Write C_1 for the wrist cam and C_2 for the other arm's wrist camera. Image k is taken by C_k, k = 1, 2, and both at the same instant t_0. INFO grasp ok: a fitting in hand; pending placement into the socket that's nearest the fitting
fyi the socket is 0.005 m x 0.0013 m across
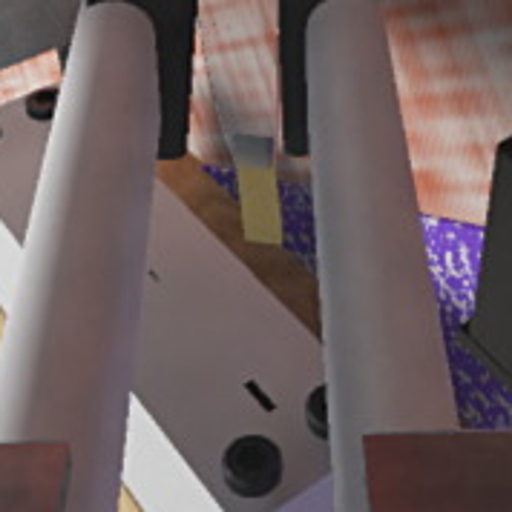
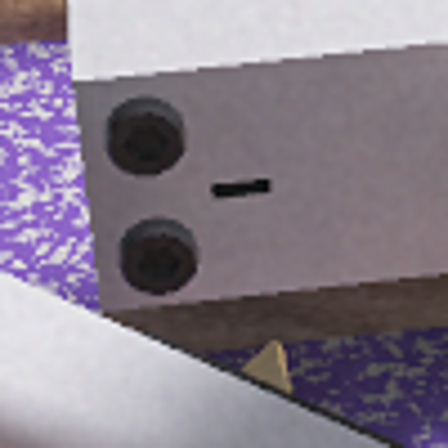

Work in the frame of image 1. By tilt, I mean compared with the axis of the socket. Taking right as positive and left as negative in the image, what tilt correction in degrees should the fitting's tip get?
-4°
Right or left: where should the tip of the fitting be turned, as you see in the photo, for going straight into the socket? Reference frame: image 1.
left
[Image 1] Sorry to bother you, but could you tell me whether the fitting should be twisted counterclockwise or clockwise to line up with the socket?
Clockwise
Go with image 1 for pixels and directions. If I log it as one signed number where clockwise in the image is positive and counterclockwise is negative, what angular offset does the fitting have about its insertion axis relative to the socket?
-38°
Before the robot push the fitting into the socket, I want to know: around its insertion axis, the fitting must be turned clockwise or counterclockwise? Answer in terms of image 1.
Clockwise
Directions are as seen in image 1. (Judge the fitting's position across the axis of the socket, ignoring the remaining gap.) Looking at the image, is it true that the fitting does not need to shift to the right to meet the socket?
Yes
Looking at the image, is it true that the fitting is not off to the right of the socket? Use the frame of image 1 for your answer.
No
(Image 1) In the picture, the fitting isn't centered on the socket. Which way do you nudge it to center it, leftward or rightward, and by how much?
Leftward, 1.1 mm
